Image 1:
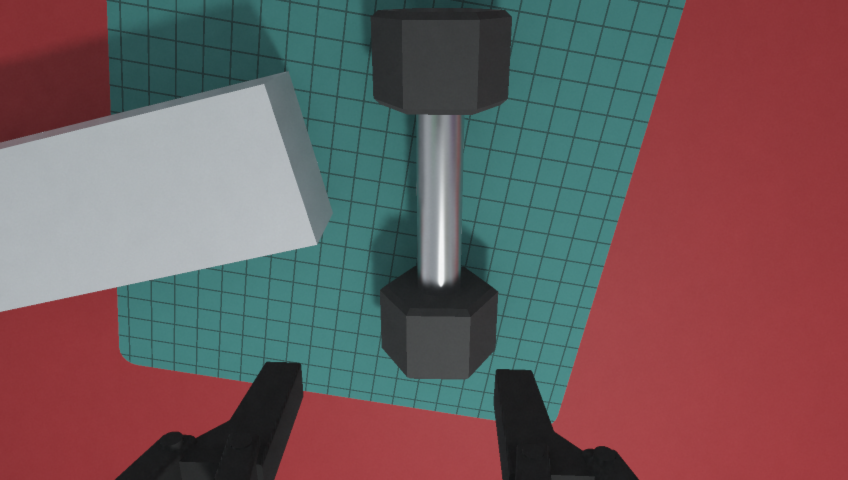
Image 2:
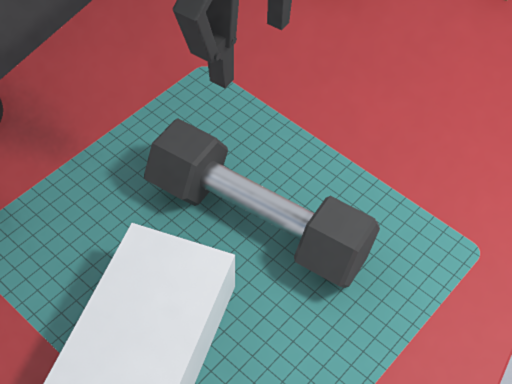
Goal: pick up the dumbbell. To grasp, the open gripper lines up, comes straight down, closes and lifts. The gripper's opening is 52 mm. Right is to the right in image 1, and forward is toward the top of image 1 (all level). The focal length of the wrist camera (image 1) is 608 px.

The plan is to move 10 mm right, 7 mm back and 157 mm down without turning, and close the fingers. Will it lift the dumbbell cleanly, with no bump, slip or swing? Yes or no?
No
